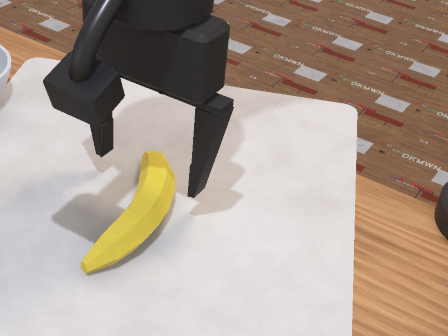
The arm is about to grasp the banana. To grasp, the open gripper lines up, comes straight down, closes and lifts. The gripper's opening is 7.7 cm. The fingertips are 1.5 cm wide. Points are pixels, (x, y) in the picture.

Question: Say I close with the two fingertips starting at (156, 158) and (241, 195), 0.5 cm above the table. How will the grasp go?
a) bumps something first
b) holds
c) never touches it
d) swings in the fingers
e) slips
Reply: a
